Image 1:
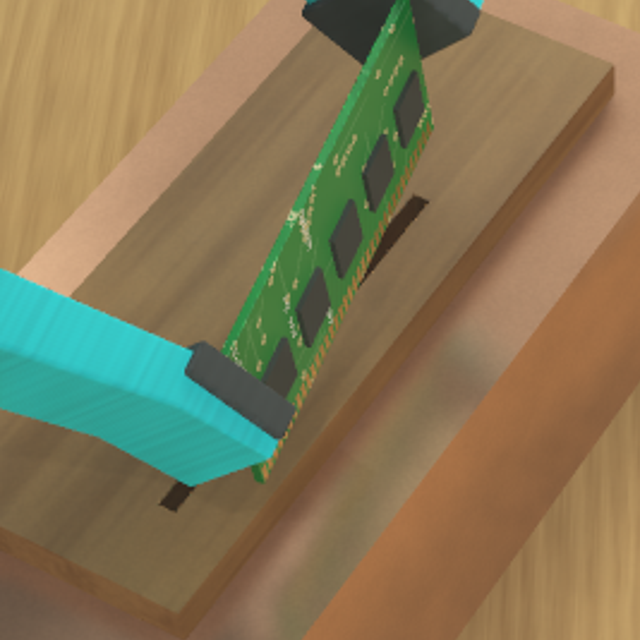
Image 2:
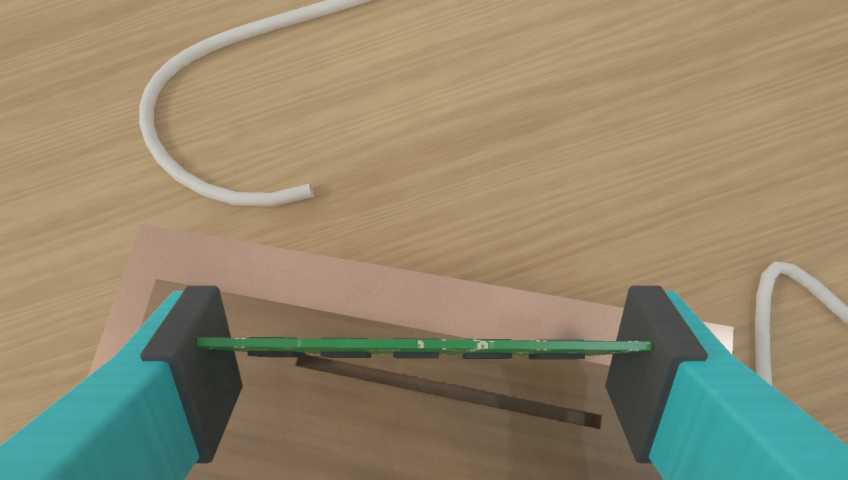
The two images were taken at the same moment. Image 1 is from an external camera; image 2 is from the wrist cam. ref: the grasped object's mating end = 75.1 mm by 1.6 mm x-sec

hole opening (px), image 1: (299, 345)
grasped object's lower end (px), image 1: (348, 297)
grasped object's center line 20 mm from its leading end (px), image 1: (330, 227)
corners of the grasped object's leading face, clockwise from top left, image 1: (422, 133), (430, 135), (268, 476), (259, 474)
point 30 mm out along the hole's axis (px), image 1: (281, 230)
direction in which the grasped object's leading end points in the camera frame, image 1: [0.03, 0.59, 0.81]
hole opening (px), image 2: (442, 389)
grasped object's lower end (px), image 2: (424, 351)
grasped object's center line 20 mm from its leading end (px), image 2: (424, 347)
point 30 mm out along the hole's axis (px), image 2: (432, 391)
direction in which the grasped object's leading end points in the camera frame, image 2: [0.00, 0.24, 0.97]
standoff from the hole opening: 12.0 mm
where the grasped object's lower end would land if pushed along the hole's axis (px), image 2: (428, 354)
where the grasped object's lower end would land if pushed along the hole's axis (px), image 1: (354, 342)
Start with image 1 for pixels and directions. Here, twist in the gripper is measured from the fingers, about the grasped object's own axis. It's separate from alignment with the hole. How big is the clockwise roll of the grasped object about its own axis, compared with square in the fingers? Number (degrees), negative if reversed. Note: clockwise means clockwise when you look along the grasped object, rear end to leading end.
0
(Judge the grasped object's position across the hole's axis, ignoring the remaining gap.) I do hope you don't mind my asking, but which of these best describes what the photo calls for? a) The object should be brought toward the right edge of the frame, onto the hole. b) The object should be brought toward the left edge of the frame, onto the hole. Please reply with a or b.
b
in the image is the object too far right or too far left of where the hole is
too far right
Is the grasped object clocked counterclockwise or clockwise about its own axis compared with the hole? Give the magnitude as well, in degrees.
11° counterclockwise
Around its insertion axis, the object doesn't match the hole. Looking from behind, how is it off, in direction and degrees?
Counter-clockwise by 11°
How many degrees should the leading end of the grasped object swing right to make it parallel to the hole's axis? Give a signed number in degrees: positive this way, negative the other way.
-4
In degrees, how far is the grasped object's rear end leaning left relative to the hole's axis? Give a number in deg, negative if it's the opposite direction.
4
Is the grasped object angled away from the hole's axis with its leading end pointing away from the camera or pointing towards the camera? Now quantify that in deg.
4° away
